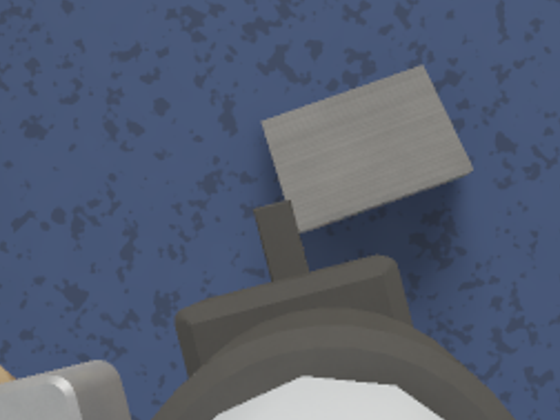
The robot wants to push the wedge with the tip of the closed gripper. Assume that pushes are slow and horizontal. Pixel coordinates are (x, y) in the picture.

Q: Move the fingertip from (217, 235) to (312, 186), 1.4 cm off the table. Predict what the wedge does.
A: It slides along with almost no turn.
